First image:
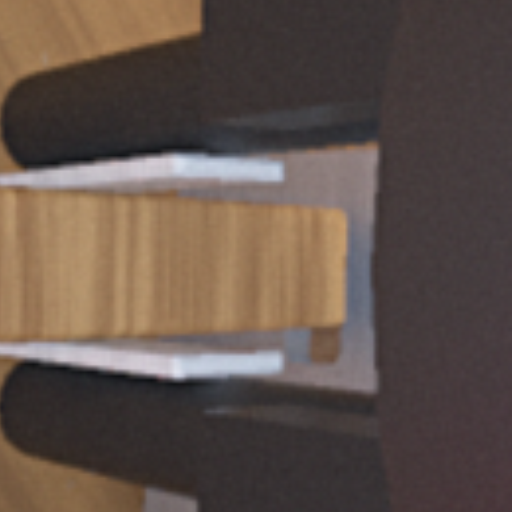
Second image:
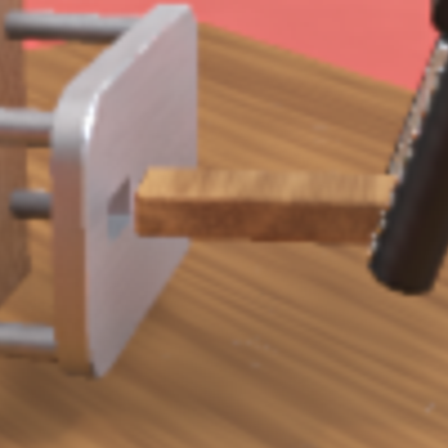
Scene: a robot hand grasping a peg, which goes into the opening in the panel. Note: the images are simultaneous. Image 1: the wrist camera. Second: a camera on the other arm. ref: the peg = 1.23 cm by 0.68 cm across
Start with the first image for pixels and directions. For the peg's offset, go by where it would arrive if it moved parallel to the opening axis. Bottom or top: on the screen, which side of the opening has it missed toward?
top

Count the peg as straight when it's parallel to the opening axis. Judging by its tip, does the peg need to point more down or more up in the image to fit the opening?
down

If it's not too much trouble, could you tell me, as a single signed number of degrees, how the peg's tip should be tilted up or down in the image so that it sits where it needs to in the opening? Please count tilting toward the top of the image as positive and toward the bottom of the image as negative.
-6°

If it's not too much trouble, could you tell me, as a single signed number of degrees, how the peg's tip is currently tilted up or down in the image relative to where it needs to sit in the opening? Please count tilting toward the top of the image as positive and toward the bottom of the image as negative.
+6°

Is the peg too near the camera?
Yes
